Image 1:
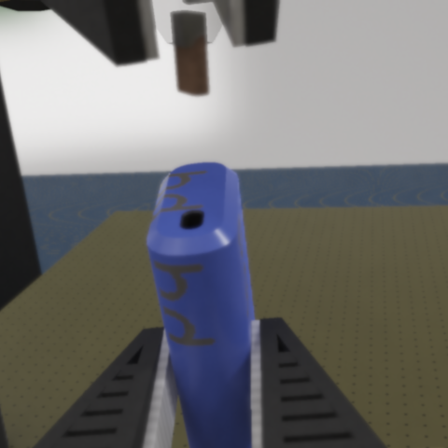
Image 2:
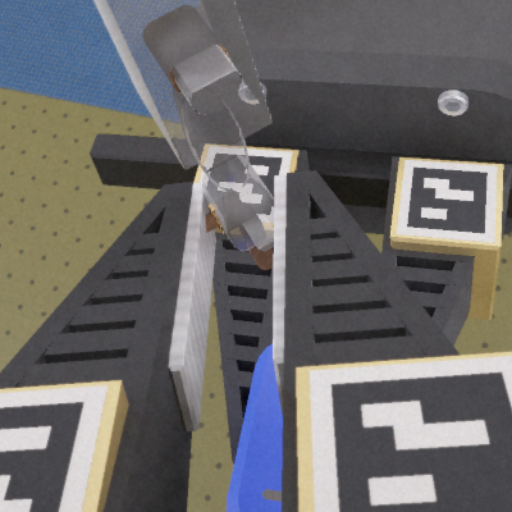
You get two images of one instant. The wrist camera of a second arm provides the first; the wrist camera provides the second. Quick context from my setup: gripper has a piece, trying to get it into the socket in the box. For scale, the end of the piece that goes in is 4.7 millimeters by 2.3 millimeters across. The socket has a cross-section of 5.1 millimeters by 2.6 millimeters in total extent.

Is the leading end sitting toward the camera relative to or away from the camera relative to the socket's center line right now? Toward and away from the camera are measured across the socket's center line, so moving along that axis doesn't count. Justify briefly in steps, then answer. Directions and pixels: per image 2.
Image 2: leading end at (262, 254), socket at (294, 376)
Image 1: leading end at (193, 92), socket at (192, 219)
Let g be the gap along the axis, d the offset away from image 2's camera, and s the offset to the right in image 2
s ≈ -0.8 mm
In image 2 it looks 14.5 mm out along the axis: 0.45 g + 0.89 d + 0.01 s = 14.5
In image 1 it looks 13.5 mm out along the axis: 0.9 g - 0.43 d - 0.1 s = 13.5
Solving: g = 18.3 mm, d = 7.1 mm
=> away
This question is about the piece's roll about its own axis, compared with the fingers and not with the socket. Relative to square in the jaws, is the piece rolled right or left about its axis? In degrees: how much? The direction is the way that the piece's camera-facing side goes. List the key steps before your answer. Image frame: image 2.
Across its leading end, its midline runs from (253, 259) to (270, 250)
Square in the fingers, that would run from (252, 256) to (271, 253)
So it's rolled about 26° right
=> 26° right
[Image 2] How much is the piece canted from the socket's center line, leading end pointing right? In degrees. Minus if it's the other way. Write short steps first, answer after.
Leading end at (262, 254)
30 mm back along its center line: (197, 94)
If it were straight, that would be at (223, 79)
The difference has a component of 28.2 px left
At about 10.48 px/mm, that's 28.2 / 10.48 = 2.7 mm
Its tail end leans asin(2.7 / 30) = 5° that way, so its leading end points right
=> 5
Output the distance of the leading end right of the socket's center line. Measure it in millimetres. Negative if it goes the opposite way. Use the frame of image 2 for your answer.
-0.8
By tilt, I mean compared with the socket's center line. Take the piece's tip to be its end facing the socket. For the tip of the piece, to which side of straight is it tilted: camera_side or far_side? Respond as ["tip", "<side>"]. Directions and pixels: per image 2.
["tip", "far_side"]
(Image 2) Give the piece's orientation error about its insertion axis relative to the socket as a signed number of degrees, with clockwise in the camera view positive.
-38°
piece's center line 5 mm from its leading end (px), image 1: (189, 44)
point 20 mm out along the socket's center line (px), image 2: (277, 295)
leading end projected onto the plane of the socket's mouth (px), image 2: (278, 331)
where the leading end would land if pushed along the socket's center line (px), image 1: (214, 240)
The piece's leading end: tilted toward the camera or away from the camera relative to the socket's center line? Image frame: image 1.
toward
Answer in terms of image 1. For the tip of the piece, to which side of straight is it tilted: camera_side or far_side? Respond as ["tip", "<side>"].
["tip", "camera_side"]
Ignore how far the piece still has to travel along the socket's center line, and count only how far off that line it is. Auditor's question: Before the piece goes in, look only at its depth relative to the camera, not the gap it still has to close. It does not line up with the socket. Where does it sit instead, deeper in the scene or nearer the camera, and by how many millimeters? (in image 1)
Nearer the camera, 6.5 mm
